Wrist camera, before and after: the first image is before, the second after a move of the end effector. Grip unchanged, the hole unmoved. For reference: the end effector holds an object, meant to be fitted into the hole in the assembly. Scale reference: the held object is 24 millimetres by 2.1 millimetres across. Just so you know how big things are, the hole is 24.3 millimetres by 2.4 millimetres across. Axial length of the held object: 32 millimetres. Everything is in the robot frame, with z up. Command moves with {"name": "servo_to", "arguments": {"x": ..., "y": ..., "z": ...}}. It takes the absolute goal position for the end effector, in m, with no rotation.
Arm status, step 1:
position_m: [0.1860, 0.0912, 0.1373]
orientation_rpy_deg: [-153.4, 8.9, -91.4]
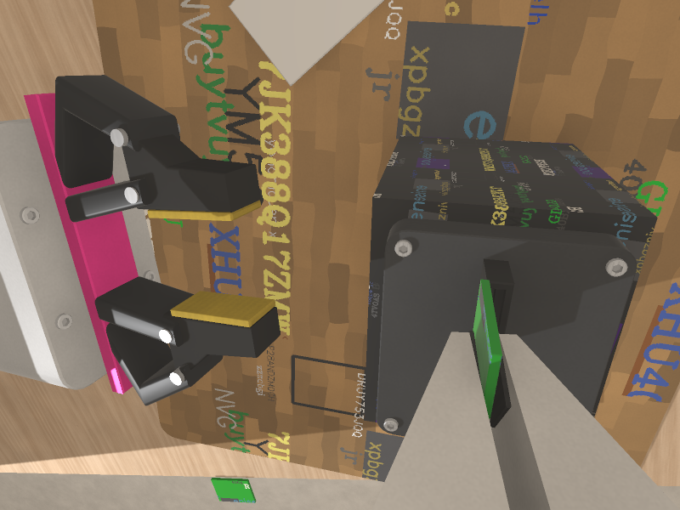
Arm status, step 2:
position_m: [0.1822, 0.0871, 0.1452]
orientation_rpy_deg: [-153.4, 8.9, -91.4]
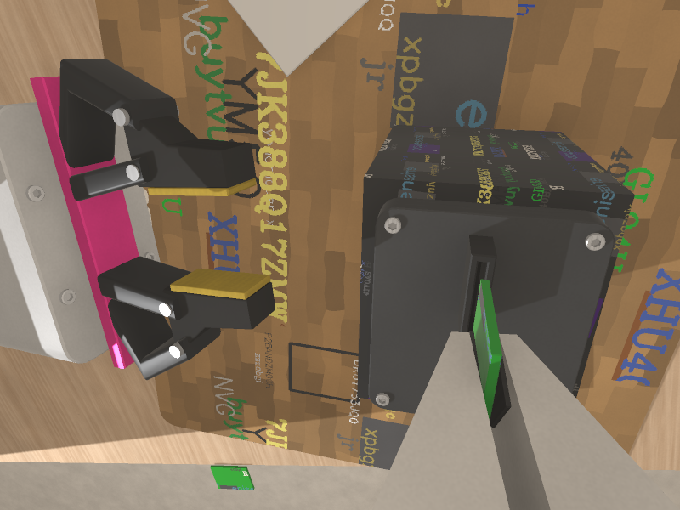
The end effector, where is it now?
[0.1822, 0.0871, 0.1452]
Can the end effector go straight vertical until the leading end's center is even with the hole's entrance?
{"name": "servo_to", "arguments": {"x": 0.1822, "y": 0.0871, "z": 0.1356}}
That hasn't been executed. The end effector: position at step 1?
[0.1860, 0.0912, 0.1373]
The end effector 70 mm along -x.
{"name": "servo_to", "arguments": {"x": 0.1122, "y": 0.0871, "z": 0.1452}}
